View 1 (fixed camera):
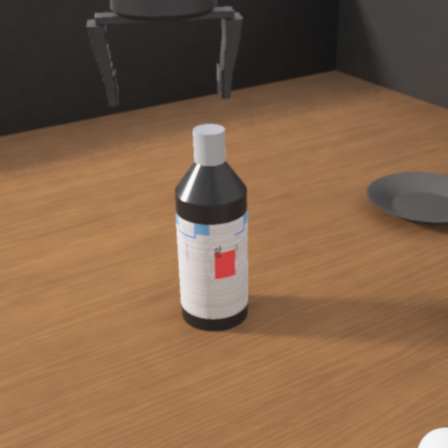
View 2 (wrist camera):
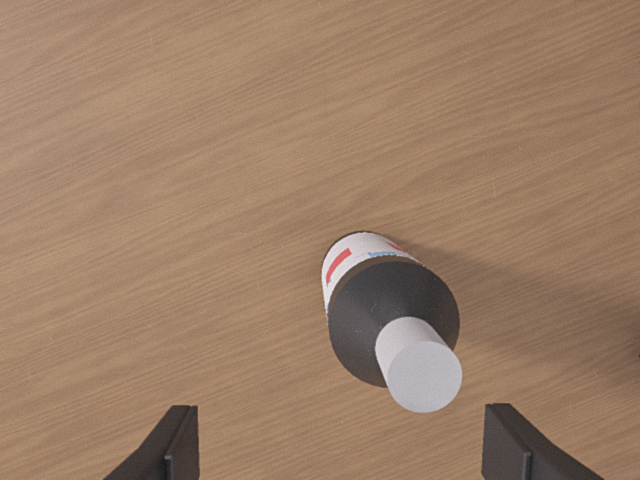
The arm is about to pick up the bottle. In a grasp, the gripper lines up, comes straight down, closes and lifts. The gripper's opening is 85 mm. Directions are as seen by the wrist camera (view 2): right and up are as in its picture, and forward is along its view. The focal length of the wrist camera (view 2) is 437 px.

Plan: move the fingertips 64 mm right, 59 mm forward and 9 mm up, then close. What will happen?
A finger hits the bottle on the way in.

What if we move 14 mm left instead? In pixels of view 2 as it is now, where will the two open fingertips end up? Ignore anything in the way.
(153, 440) and (437, 438)

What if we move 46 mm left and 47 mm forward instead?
(118, 387) and (328, 386)
